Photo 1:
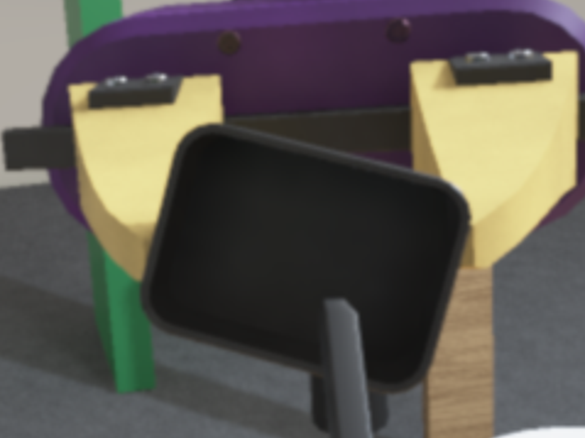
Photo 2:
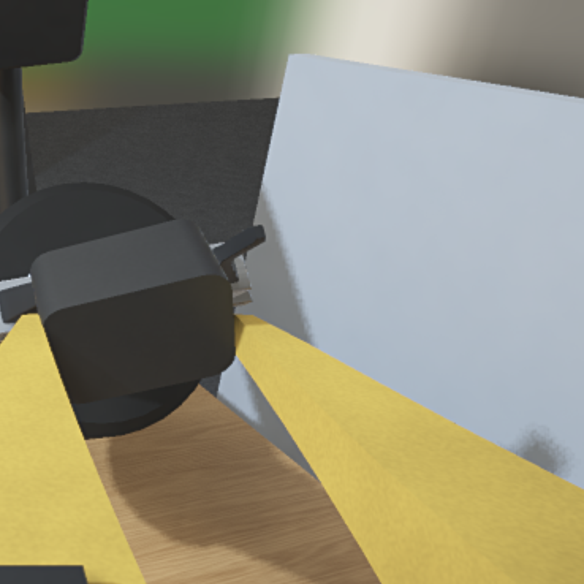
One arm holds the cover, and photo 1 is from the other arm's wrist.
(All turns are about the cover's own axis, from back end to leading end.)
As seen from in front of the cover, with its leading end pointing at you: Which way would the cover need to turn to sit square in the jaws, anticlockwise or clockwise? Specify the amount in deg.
17.1 degrees anticlockwise
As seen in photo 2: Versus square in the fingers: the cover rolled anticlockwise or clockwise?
Anticlockwise
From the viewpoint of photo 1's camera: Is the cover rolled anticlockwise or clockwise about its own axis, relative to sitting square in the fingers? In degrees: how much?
17.1 degrees clockwise
